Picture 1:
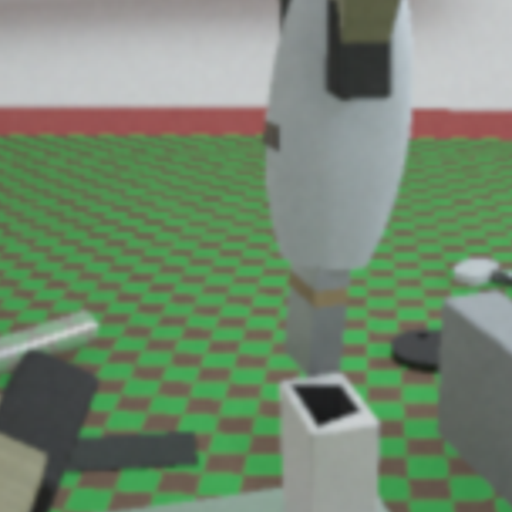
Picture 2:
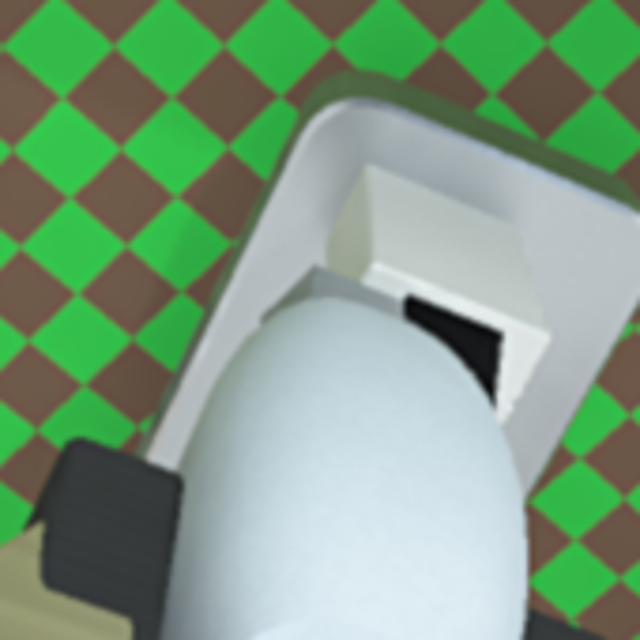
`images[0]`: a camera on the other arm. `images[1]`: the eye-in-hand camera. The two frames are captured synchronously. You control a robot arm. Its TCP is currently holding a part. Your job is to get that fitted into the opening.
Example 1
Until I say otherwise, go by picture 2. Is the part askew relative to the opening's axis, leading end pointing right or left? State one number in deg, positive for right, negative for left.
0
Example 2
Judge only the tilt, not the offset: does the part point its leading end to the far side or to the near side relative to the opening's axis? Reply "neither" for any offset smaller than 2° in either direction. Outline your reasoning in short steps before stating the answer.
If it were straight, the part would be seen about 27° from end-on
It's seen about 19° from end-on
Its back end leans 27 - 19 = 8° to the near side, so its leading end points to the far side
=> far side
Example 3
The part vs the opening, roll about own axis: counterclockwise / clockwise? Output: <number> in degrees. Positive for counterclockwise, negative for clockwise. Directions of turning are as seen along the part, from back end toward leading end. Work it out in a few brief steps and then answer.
Across its leading end, its midline runs from (281, 285) to (406, 336)
Matched to the opening, that would run from (281, 284) to (405, 338)
So it's rolled about 1° counterclockwise
=> 1
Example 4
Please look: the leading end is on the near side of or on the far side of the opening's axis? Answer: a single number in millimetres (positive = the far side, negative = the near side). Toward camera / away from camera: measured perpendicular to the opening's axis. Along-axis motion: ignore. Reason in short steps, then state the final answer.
Picture 2: leading end at (344, 311), opening at (438, 348)
Picture 1: leading end at (313, 364), opening at (327, 401)
Let g be the gap along the axis, d the offset away from picture 2's camera, and s the offset to the right in picture 2
s ≈ -9.9 mm
In picture 2 it looks -5.3 mm out along the axis: 0.48 g + 0.88 d + 0.05 s = -5.3
In picture 1 it looks 7.3 mm out along the axis: 0.89 g - 0.34 d - 0.32 s = 7.3
Solving: g = 2.1 mm, d = -6.6 mm
=> -6.6
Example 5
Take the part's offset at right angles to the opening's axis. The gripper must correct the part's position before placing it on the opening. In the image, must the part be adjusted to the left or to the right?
To the right
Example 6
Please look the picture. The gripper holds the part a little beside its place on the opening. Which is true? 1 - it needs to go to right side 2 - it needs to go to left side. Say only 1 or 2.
1
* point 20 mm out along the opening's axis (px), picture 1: (326, 302)
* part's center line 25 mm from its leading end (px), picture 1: (325, 241)
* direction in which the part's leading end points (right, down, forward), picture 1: [-0.11, 0.98, 0.16]
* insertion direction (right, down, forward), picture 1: [-0.02, 0.96, 0.27]
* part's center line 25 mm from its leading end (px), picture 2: (342, 399)
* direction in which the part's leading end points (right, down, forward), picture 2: [-0.06, -0.19, 0.98]
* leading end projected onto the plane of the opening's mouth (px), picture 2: (344, 302)
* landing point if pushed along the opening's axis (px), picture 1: (313, 374)
